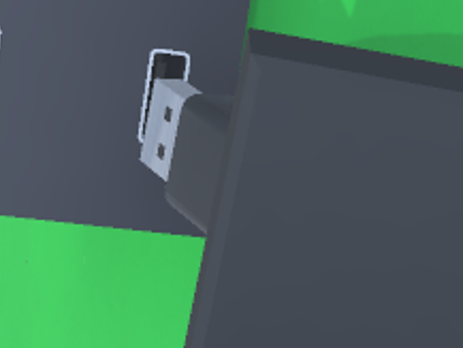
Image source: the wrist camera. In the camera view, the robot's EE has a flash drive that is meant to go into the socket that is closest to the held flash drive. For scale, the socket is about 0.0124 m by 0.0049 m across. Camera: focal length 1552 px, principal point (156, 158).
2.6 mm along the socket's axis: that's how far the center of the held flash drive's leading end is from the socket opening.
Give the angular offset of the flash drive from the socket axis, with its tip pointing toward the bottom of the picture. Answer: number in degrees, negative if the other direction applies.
-9

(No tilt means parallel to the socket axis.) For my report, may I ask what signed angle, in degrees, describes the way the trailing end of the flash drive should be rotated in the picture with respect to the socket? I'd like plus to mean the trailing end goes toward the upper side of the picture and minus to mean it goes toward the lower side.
+9°

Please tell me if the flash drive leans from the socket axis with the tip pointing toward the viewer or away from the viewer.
toward

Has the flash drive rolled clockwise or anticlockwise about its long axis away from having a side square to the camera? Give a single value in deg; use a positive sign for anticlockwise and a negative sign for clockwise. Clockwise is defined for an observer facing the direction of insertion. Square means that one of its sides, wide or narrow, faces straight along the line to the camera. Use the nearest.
30
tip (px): (160, 119)
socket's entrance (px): (164, 97)
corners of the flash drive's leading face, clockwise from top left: (154, 77), (183, 79), (167, 160), (138, 160)
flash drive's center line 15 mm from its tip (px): (211, 157)
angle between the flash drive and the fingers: 28 degrees
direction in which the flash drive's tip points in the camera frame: [-0.43, -0.34, 0.83]
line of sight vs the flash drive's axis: 33 degrees
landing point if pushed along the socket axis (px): (155, 117)
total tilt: 17 degrees
